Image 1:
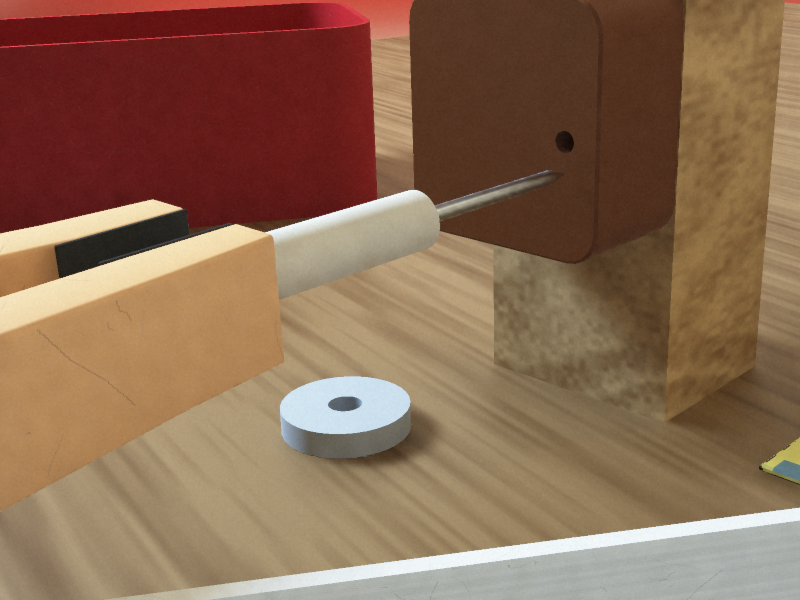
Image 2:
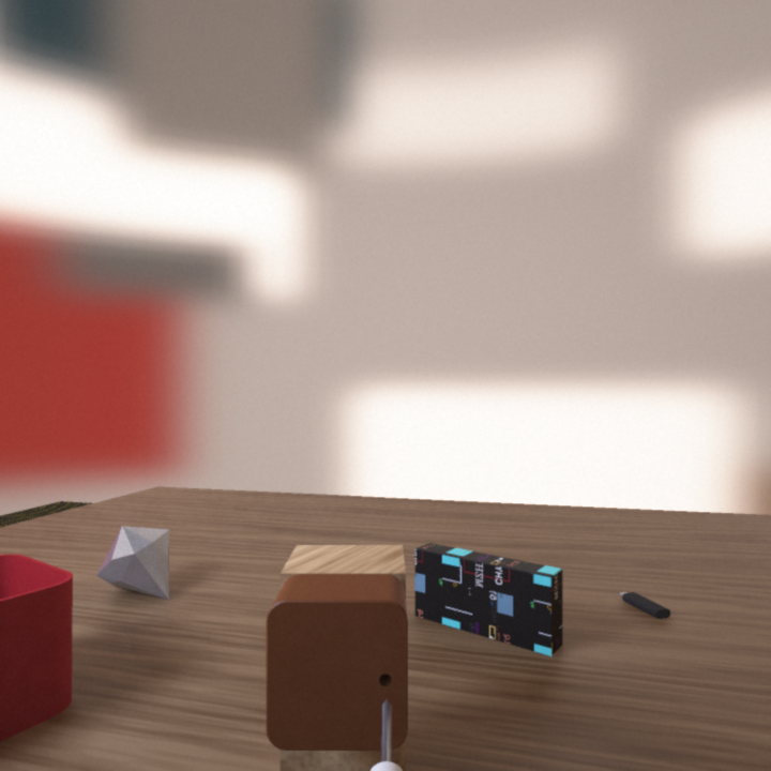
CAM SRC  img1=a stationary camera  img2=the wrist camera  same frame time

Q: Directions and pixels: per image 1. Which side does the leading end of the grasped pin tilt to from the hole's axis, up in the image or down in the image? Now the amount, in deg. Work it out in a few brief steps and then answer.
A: Leading end at (563, 173)
50 mm back along its center line: (382, 231)
If it were straight, that would be at (383, 232)
The difference has a component of 1.5 px up in the image
At about 5.91 px/mm, that's 1.5 / 5.91 = 0.3 mm
Its rear end leans asin(0.3 / 50) = 0° that way
=> 0 deg
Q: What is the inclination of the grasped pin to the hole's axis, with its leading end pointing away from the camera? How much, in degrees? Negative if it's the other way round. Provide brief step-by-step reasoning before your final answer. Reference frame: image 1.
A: Leading end at (563, 173)
50 mm back along its center line: (382, 231)
If it were straight, that would be at (383, 232)
The difference has a component of 0.8 px away from the camera
At about 3.89 px/mm, that's 0.8 / 3.89 = 0.2 mm
Its rear end leans asin(0.2 / 50) = 0° that way
=> 0
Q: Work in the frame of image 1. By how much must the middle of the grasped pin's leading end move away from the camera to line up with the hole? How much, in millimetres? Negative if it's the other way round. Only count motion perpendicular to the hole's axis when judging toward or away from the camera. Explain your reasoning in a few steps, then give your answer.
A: Image 1: leading end at (563, 173), hole at (564, 142)
Image 2: leading end at (386, 699), hole at (385, 680)
Let g be the gap along the axis, d the offset away from image 1's camera, and s the offset downward in image 1
s ≈ 5.8 mm
In image 1 it looks 1.9 mm out along the axis: 0.63 g + 0.78 d - 0.02 s = 1.9
In image 2 it looks 0.6 mm across the axis (right is positive): -0.93 d + 0.38 s = 0.6
Solving: g = 1.1 mm, d = 1.7 mm
=> -1.7
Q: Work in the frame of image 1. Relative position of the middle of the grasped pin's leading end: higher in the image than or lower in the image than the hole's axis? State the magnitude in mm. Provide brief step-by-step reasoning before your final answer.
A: Leading end at (563, 173), hole at (564, 142)
Gap along the axis ≈ 1.1 mm
Pushed straight in, it lands at (566, 172)
Its miss has a component of 29.4 px down in the image
Scale that way ≈ 5.05 px/mm
Offset = 29.4 / 5.05 = 5.8 mm
=> 5.8 mm lower
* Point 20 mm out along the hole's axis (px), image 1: (499, 161)
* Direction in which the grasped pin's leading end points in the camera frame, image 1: [0.71, -0.26, 0.66]
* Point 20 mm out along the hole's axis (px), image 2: (385, 712)
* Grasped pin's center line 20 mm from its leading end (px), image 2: (386, 733)
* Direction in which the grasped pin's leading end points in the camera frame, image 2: [0.01, 0.02, 1.00]
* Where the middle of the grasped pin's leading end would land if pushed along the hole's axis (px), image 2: (386, 697)
